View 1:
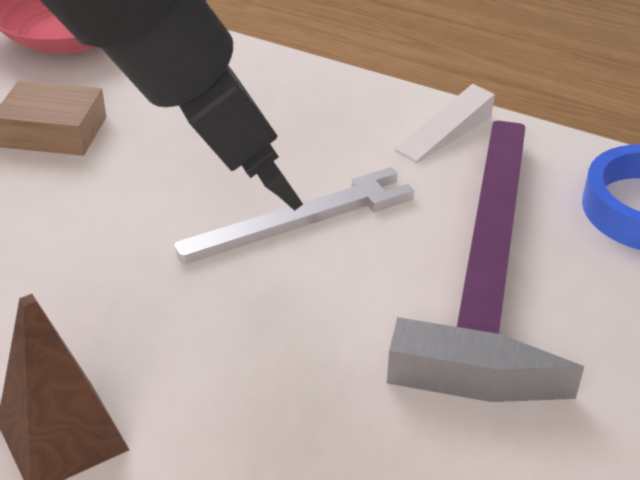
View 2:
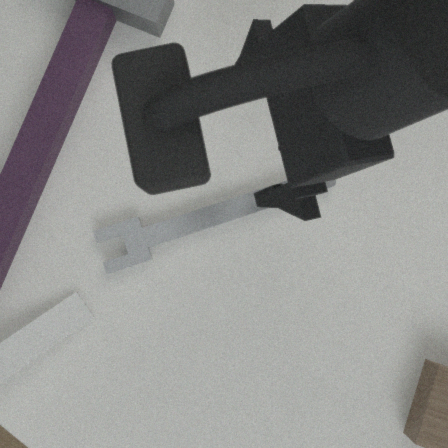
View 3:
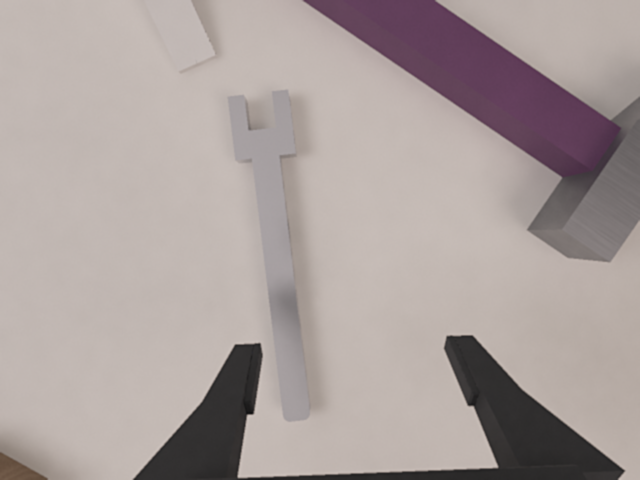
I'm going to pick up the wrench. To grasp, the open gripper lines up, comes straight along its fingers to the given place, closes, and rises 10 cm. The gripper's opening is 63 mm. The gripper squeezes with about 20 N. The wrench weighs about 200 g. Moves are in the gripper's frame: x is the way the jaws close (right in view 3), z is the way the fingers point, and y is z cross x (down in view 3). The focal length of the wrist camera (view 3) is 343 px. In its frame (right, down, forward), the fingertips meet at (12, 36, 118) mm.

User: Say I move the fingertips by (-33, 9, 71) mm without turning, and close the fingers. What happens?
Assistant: It's held firmly, and lifts cleanly.

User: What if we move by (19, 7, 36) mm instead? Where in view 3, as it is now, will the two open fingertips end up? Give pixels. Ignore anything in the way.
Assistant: (315, 294) and (456, 289)

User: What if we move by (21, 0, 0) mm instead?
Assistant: (322, 346) and (505, 338)

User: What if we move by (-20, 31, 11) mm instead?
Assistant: (227, 380) and (377, 375)

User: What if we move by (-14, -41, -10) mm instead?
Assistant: (183, 273) and (426, 263)

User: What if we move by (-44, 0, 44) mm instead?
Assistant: (177, 276) and (315, 270)

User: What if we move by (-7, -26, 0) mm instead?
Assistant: (228, 290) and (434, 282)

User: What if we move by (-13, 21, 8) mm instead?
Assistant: (239, 371) and (397, 364)
